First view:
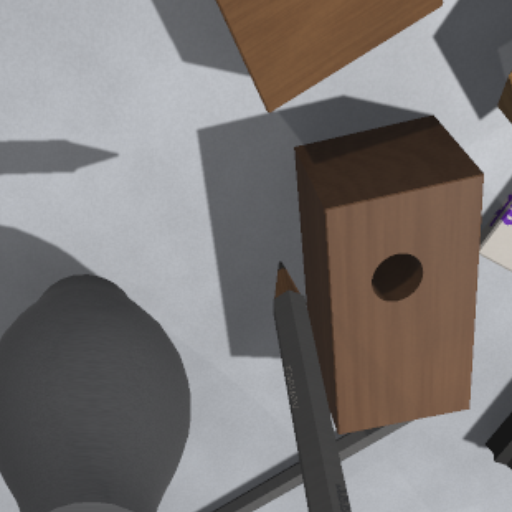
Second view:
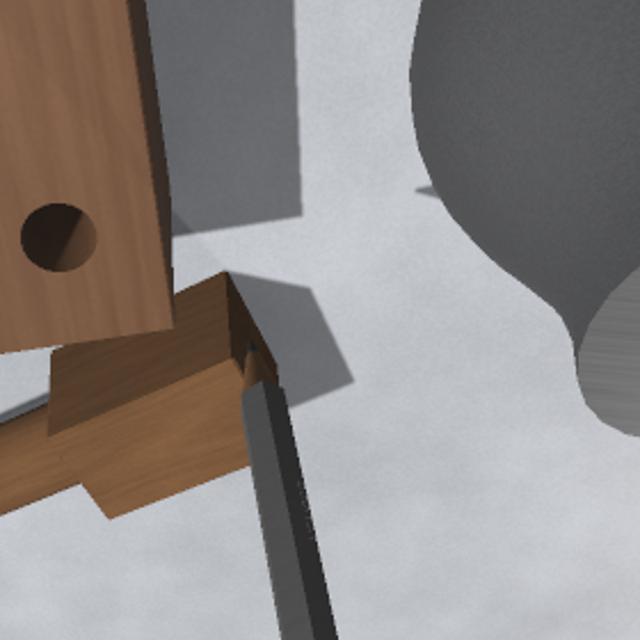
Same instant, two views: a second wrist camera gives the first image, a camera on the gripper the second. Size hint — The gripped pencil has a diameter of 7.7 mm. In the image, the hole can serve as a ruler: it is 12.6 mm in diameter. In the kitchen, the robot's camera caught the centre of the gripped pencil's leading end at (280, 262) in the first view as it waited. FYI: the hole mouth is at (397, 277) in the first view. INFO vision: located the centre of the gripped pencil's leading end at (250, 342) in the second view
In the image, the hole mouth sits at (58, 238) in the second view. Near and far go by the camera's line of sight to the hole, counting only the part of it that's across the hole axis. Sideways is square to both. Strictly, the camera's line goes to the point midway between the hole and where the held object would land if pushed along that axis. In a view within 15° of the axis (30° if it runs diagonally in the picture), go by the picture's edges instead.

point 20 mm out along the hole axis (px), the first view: (419, 317)
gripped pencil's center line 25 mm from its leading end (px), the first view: (293, 328)
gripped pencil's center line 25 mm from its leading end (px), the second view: (268, 433)
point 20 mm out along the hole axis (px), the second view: (55, 317)
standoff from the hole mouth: 11.9 mm
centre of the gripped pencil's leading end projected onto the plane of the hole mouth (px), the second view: (247, 296)
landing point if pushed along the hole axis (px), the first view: (272, 240)
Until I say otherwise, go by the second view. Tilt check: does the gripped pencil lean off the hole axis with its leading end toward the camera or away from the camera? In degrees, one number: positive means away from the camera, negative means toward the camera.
6
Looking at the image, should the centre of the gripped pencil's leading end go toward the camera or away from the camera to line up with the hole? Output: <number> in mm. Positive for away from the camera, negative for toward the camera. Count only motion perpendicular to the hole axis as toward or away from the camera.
-13.0
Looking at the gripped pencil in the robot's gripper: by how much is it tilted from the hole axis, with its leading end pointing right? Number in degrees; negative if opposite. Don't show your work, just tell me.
-3
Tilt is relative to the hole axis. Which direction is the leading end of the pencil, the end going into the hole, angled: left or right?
left
